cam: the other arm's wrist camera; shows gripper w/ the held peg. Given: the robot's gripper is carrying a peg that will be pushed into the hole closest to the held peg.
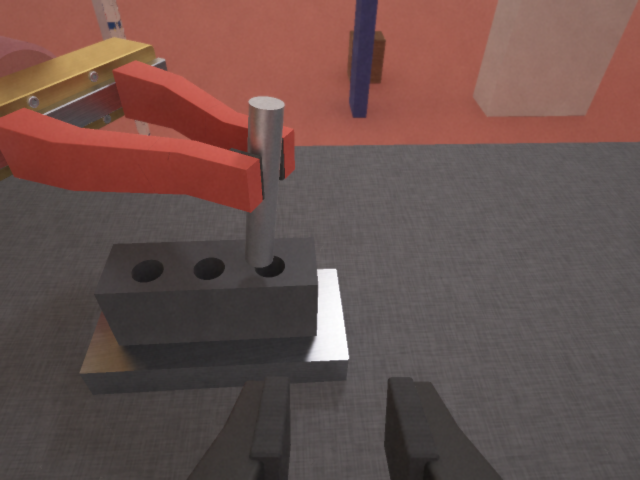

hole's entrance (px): (269, 266)
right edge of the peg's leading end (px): (273, 258)
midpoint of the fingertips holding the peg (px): (273, 169)
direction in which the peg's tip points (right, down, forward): [-0.12, 0.79, 0.60]
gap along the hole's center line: 11 mm
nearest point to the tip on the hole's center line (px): (268, 250)
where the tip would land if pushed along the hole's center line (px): (260, 273)

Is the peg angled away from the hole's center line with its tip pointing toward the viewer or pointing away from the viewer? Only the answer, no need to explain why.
toward

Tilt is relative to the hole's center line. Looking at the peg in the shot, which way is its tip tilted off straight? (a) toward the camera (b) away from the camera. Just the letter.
a

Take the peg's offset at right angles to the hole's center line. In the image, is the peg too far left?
Yes

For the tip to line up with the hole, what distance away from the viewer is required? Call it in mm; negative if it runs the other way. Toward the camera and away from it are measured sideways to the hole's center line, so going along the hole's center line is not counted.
5

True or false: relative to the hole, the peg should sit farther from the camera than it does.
True

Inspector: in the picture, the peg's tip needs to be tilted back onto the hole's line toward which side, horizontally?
Right

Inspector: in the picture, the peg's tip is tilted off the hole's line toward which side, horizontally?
Left
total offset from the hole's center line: 7 mm
